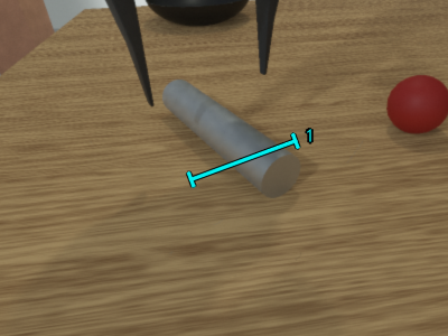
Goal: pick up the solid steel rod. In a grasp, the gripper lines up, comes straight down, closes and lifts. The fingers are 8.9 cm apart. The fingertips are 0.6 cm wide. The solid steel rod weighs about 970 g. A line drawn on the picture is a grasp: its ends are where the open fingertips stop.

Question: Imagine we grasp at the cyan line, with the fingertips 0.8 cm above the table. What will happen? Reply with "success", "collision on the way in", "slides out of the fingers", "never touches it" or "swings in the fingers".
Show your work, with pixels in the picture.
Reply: Open fingertips: [191, 179] and [295, 140]
Way in: clear.
The fingers overlap it by 2.4 cm from their tips.
Width at the pads: 3.1 cm
Once gripped, the pads press on it head-on.
Weight: about 970 g
Center of mass: [219, 128], 3.8 cm horizontally from the middle of where it's gripped
That's more twist than the pads can resist.
Answer: swings in the fingers
